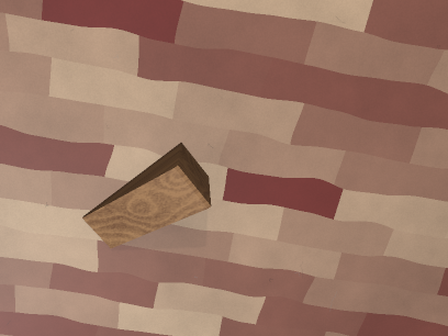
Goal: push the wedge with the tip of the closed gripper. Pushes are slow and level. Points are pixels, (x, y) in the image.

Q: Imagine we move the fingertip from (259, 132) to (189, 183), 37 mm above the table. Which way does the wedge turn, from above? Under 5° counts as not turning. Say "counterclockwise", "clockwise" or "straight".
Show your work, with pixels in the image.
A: In the image, it goes mostly left.
The center of mass is at (156, 195). Projected to the push's height, it's at (153, 210).
The push's line passes through the center of mass.
Pushing left, through the center of mass, slides it with almost no turn.
Answer: straight
